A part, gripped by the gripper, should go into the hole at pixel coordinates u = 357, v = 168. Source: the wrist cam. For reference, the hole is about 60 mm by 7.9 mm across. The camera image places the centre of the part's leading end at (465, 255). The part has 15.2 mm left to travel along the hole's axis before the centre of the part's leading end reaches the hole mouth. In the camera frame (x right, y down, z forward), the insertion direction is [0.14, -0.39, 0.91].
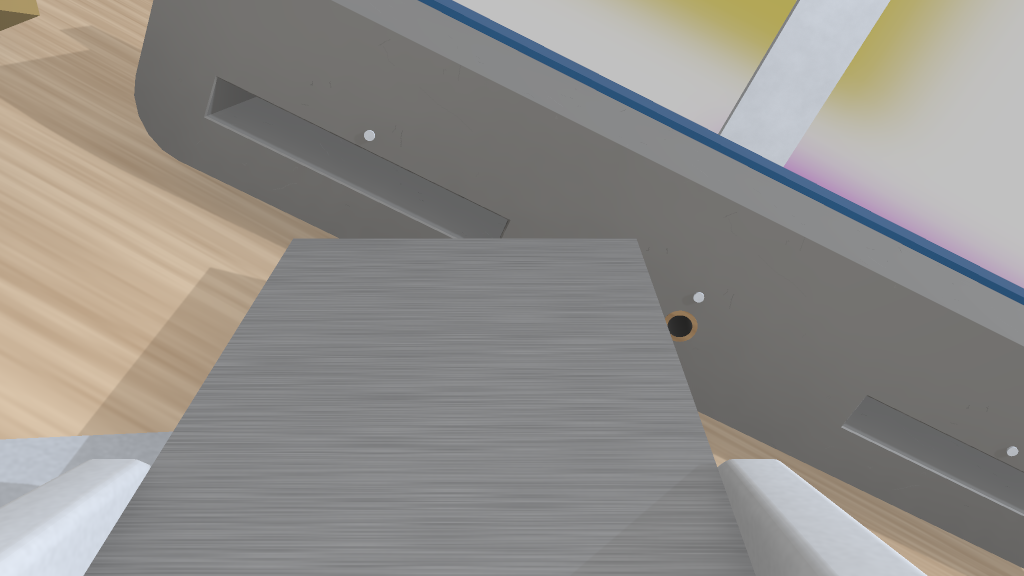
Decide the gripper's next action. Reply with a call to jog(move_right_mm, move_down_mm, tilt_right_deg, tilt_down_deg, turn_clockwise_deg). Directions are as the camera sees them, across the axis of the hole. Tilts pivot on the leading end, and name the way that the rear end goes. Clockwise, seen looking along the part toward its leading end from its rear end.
jog(-23.5, -10.5, -8, -4, 25)

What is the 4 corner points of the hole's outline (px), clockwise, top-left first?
(216, 77), (508, 220), (491, 255), (205, 116)

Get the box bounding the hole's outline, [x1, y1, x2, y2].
[205, 77, 508, 255]

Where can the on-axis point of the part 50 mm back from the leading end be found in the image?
(442, 436)

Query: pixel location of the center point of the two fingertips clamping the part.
(435, 501)

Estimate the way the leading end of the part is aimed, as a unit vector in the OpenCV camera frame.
[0.00, -0.46, 0.89]

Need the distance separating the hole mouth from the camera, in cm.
15.2 cm

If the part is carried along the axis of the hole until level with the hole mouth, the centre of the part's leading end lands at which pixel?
(480, 226)
